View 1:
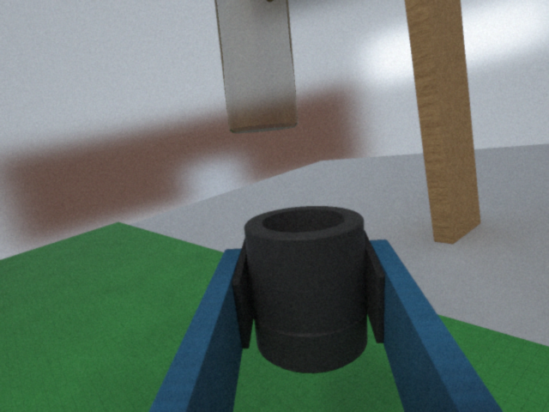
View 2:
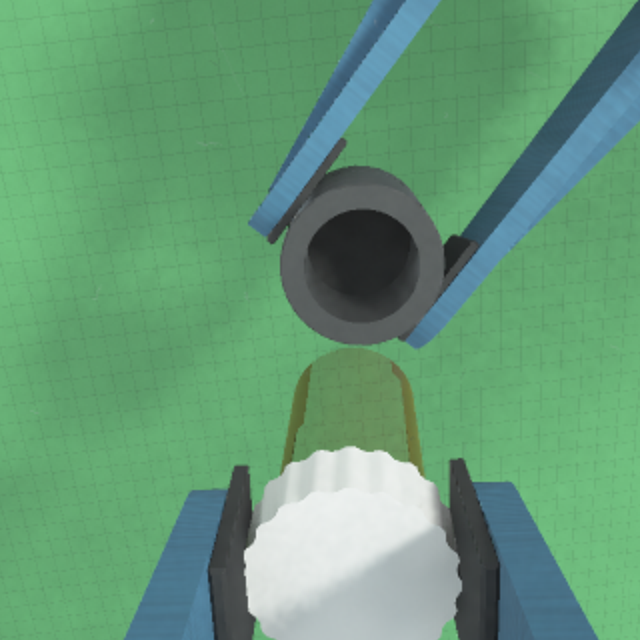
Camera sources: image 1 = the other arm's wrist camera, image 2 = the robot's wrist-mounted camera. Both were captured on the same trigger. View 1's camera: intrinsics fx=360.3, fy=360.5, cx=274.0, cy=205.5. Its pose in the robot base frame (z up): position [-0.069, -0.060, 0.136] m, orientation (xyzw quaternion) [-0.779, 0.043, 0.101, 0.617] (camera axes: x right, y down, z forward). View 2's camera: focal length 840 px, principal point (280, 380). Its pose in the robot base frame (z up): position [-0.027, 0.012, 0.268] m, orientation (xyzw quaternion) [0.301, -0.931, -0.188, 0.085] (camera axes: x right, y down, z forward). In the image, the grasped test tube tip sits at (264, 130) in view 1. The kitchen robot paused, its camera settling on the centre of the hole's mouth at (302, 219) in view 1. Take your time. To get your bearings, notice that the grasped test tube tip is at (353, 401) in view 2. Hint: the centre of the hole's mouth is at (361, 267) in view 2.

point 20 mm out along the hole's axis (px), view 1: (297, 145)
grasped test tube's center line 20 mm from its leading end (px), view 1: (257, 61)
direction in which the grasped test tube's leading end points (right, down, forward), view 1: [0.09, 0.98, 0.16]
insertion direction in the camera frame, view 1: [0.09, 0.97, 0.22]
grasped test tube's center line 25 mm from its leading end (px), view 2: (352, 470)
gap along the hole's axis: 24.4 mm
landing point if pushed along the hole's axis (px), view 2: (350, 358)
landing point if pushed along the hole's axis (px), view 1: (271, 208)
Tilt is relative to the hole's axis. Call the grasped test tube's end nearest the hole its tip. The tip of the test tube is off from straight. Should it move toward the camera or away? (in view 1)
away
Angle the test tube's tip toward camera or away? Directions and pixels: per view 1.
away
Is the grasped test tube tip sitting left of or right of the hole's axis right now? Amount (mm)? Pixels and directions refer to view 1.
9.0 mm left
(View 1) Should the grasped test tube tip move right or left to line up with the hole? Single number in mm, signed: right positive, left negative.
9.0
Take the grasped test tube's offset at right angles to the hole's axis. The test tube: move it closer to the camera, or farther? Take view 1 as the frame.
Closer
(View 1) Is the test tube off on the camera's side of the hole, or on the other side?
the other side
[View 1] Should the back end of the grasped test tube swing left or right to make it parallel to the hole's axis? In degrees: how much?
1° right
